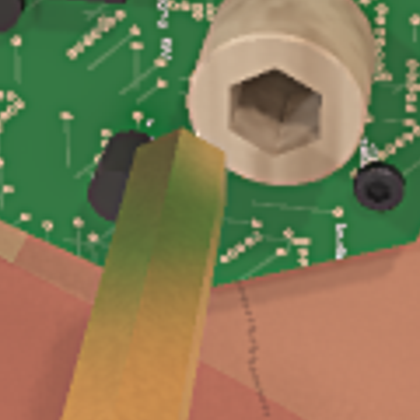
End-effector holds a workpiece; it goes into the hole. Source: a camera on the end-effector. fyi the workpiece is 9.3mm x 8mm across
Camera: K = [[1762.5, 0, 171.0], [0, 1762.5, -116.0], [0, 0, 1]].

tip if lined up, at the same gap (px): (257, 179)
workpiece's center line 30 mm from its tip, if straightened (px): (108, 396)
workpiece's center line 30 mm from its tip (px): (136, 374)
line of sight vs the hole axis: 33.4 deg
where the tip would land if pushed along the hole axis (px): (204, 104)
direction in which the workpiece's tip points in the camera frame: [0.12, -0.35, 0.93]
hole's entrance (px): (275, 112)

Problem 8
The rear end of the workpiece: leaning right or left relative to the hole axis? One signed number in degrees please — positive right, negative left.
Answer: 3.0

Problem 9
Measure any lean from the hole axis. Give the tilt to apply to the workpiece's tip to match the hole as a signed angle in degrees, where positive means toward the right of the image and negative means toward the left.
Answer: +3.0°

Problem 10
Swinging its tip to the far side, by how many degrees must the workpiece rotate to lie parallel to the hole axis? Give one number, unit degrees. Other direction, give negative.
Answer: -5.3

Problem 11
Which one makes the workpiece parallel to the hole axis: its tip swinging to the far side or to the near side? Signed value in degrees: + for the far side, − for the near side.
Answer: -5.3
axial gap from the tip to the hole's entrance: 11.1 mm
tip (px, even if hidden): (182, 169)
